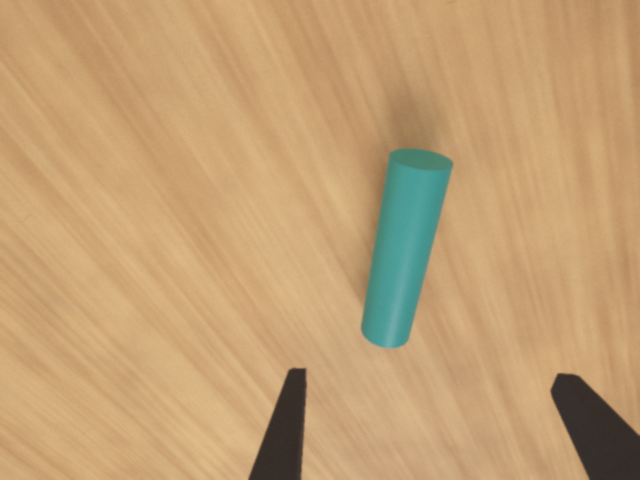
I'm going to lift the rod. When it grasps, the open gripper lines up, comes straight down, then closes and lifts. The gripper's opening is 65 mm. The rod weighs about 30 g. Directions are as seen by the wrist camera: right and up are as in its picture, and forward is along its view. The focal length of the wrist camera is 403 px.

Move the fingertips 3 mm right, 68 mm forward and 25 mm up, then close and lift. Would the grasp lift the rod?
Yes.

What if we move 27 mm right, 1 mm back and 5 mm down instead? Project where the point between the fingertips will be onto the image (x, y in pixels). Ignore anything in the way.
[534, 400]

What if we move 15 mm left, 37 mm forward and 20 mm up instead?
[358, 286]
